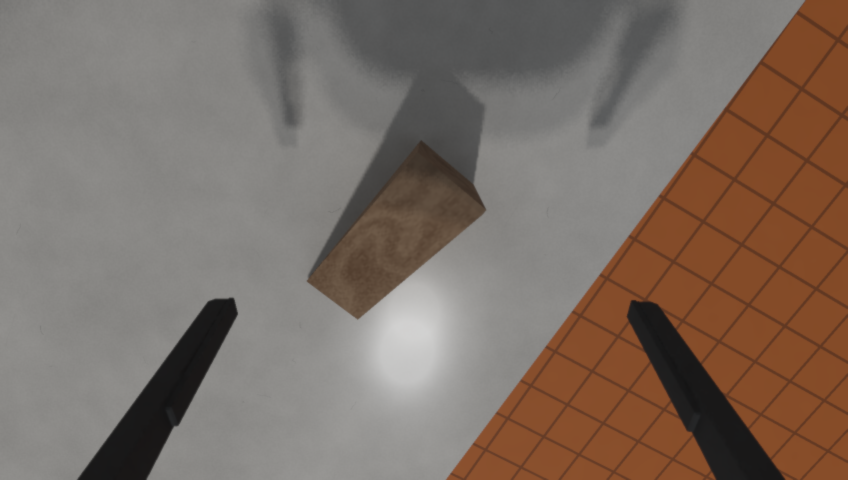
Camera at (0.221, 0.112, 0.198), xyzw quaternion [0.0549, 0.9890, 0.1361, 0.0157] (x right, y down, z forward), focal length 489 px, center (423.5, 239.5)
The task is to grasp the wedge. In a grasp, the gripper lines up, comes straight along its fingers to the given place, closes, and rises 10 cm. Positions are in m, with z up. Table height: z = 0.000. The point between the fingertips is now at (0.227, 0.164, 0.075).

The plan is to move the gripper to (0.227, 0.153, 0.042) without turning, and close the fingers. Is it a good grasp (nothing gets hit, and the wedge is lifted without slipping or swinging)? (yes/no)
no

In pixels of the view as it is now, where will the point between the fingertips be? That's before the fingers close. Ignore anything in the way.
(427, 233)

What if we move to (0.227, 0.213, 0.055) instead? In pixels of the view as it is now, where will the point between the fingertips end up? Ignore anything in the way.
(447, 414)

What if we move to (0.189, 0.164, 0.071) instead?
(569, 286)

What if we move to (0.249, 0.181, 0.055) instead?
(367, 336)

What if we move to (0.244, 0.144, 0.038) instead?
(373, 211)

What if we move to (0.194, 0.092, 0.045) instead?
(519, 22)

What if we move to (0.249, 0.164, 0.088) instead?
(344, 336)

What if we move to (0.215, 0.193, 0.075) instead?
(484, 393)

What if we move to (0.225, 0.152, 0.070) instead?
(433, 257)
